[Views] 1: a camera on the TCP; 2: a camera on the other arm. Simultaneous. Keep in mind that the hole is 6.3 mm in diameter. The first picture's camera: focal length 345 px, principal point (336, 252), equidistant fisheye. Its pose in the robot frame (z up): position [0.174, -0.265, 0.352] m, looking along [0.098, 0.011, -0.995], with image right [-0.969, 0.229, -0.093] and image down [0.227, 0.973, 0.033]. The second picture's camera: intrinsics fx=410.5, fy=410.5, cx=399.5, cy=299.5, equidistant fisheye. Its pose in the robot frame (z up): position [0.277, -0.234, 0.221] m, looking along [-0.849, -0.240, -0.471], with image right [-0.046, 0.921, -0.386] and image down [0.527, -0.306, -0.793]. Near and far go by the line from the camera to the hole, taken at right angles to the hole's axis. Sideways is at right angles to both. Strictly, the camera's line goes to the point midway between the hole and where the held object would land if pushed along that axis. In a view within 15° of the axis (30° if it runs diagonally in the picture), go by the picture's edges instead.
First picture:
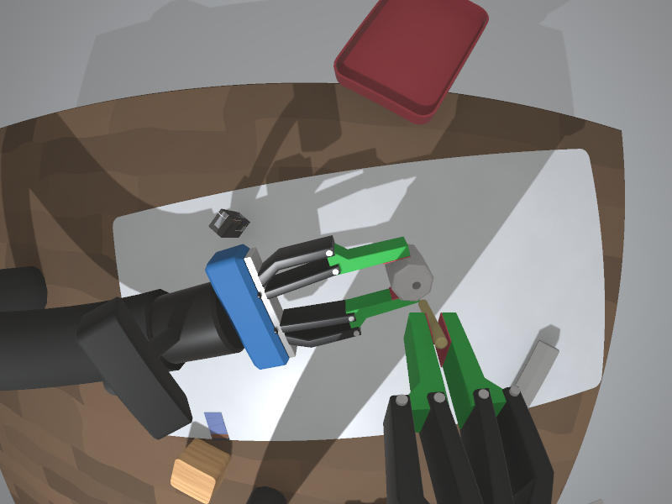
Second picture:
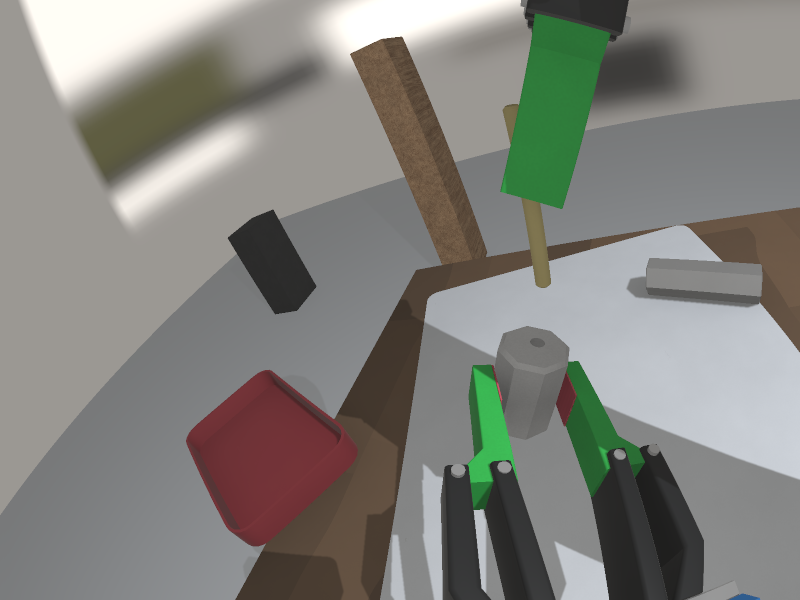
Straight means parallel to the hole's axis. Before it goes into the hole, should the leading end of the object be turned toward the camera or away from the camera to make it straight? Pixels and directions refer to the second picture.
toward
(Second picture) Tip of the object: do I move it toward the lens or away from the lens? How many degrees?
Toward the lens, 8°
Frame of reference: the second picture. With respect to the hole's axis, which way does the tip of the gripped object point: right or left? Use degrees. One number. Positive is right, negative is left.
+15
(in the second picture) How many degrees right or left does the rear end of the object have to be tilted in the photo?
15° right.
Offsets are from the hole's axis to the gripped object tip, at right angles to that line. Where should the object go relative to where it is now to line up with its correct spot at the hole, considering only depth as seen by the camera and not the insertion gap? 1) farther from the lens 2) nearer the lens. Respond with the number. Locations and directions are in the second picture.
1
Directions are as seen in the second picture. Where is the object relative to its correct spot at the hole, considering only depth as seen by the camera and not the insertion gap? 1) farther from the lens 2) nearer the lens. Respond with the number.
2
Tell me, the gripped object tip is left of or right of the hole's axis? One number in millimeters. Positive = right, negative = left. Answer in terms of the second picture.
-2.2
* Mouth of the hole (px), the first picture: (416, 285)
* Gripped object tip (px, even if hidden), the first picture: (422, 303)
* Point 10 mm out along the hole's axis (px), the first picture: (419, 292)
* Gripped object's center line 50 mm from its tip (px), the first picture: (435, 331)
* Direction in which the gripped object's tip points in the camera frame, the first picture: [0.11, -0.14, 0.98]
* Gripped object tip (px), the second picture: (543, 285)
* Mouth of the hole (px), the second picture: (537, 342)
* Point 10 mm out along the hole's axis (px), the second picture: (542, 322)
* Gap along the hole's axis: 27.7 mm
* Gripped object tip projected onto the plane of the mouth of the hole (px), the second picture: (531, 344)
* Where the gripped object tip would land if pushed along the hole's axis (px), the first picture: (414, 282)
